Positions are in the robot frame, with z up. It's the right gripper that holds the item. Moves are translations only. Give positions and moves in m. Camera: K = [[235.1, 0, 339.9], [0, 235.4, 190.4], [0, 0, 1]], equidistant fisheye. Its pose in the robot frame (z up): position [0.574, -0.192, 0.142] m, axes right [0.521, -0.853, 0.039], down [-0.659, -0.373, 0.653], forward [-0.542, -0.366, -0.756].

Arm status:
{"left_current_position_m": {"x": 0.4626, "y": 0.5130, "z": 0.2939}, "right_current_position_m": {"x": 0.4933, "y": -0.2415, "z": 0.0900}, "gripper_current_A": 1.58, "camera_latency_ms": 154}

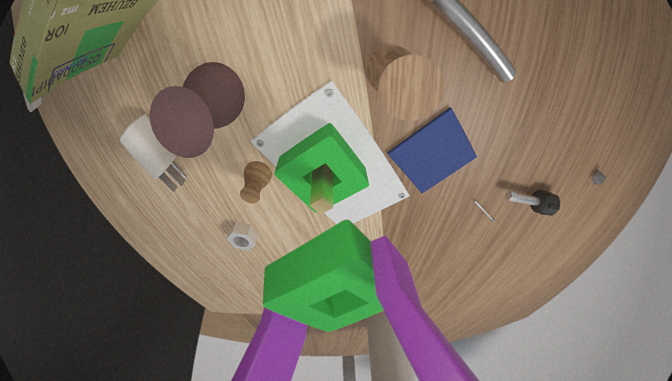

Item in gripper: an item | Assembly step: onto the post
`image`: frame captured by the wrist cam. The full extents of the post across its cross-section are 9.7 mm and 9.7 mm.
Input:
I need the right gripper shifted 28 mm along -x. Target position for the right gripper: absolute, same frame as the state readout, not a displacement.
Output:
{"x": 0.4653, "y": -0.2415, "z": 0.0900}
